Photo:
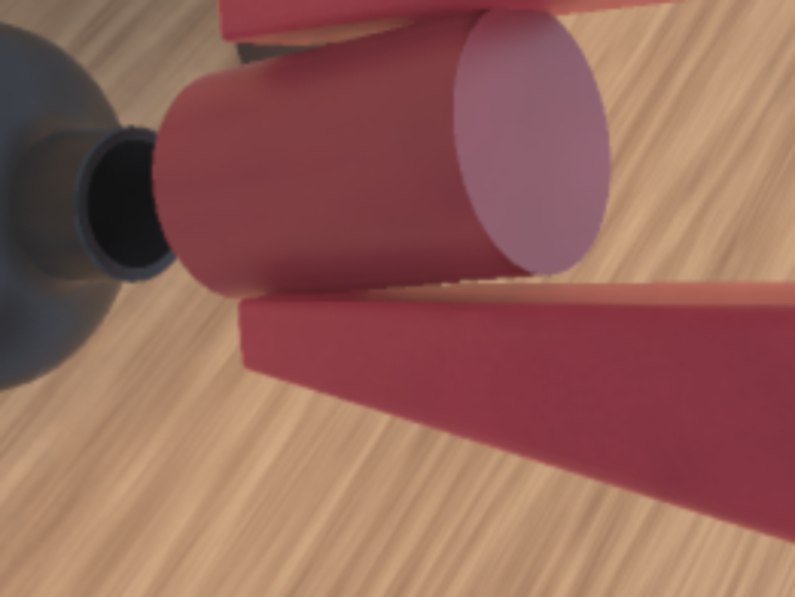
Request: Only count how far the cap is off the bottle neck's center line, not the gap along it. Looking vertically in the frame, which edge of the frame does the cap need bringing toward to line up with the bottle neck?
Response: The bottom edge
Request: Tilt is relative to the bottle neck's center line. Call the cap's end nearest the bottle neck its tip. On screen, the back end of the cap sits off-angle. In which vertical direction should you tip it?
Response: Down
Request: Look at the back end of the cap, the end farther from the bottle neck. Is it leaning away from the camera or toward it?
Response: Away
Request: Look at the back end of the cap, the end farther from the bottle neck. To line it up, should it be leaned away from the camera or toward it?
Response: Toward it
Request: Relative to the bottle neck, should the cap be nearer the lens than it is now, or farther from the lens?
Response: Nearer
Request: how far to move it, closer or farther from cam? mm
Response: closer, 2.5 mm
